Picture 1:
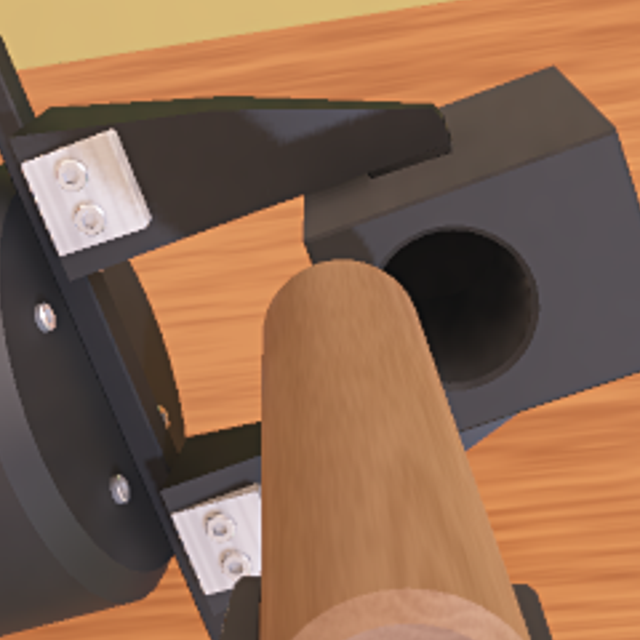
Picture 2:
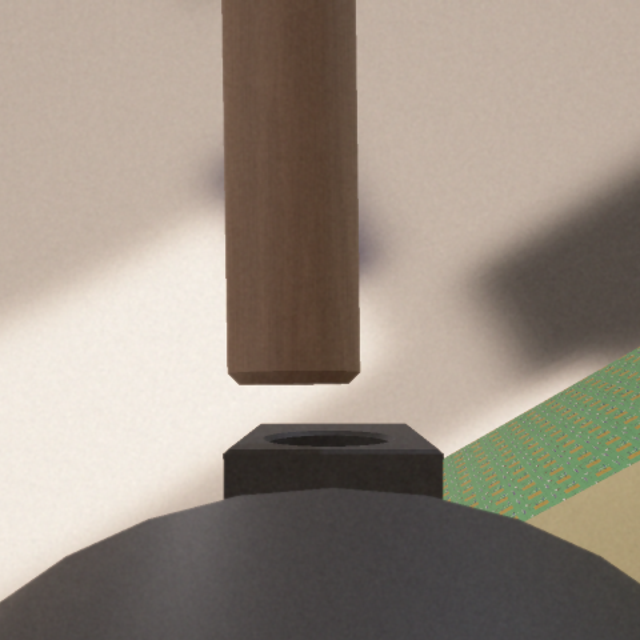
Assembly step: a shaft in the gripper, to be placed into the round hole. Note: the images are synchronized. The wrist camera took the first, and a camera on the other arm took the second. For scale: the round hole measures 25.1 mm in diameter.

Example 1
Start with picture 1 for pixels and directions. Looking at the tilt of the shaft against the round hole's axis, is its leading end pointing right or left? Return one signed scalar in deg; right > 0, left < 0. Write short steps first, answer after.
Leading end at [340, 332]
50 mm back along its center line: [360, 452]
If it were straight, that would be at [344, 463]
The difference has a component of 17.1 px right
At about 8.46 px/mm, that's 17.1 / 8.46 = 2.0 mm
Its rear end leans asin(2.0 / 50) = 2° that way, so its leading end points left
=> -2
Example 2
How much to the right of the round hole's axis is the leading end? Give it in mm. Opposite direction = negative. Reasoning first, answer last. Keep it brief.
Leading end at [340, 332], round hole at [452, 309]
Gap along the axis ≈ 11.4 mm
Pushed straight in, it lands at [339, 310]
Its miss has a component of 111.3 px left
Scale that way ≈ 6.43 px/mm
Offset = 111.3 / 6.43 = 17.3 mm
=> -17.3
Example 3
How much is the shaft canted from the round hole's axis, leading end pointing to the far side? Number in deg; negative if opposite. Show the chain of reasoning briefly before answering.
If it were straight, the shaft would be seen about 18° from end-on
It's seen about 17° from end-on
Its rear end leans 18 - 17 = 1° to the near side, so its leading end points to the far side
=> 1
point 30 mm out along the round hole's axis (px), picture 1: [469, 374]
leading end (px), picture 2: [294, 384]
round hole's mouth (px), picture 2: [329, 437]
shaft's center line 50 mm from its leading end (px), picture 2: [290, 99]
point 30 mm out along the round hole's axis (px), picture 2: [329, 290]
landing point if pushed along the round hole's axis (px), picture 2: [294, 448]
